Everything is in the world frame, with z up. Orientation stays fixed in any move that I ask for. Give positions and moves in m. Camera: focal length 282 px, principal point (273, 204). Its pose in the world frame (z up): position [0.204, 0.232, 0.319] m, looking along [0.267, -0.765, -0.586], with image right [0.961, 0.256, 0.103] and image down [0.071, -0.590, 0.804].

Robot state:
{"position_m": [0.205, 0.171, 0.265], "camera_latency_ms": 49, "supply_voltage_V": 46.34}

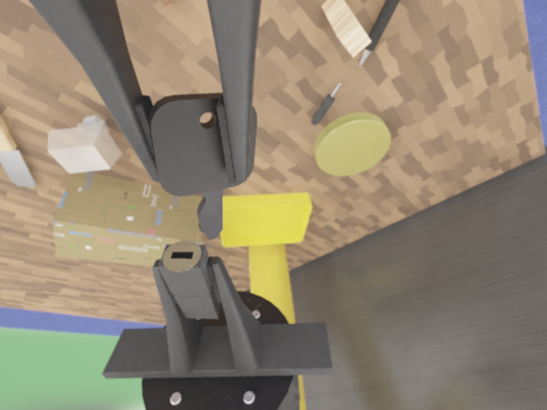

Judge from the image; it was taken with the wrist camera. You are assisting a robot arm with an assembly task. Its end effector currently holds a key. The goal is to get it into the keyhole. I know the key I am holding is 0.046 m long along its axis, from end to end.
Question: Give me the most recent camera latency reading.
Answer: 49 ms

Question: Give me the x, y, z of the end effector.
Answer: [0.205, 0.171, 0.265]

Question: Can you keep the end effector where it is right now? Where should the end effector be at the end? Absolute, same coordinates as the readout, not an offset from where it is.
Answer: [0.205, 0.171, 0.265]

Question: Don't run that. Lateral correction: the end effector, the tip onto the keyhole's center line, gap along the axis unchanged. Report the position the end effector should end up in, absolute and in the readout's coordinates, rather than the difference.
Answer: [0.193, 0.168, 0.264]
